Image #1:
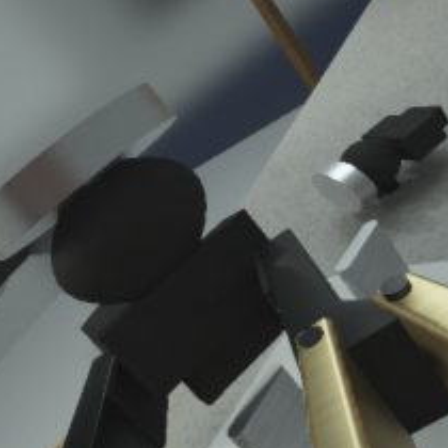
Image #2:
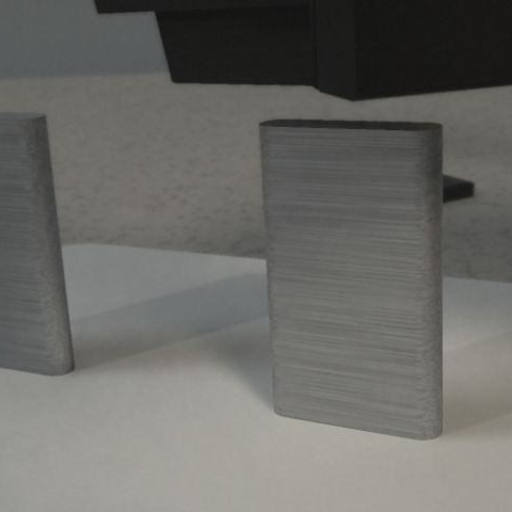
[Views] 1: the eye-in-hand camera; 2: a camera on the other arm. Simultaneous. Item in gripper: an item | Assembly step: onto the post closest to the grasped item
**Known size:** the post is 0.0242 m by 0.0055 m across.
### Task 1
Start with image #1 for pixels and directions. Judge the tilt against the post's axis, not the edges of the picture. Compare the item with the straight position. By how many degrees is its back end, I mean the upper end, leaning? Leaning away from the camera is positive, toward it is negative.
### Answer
+11°
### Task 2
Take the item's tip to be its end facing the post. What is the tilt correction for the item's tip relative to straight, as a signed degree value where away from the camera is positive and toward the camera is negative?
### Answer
+11°
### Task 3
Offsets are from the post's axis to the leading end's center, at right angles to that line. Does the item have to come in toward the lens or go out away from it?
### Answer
in
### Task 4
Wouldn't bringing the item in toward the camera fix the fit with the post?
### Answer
Yes
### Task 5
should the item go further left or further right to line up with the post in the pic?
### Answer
further left
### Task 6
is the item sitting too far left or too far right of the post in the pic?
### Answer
too far right
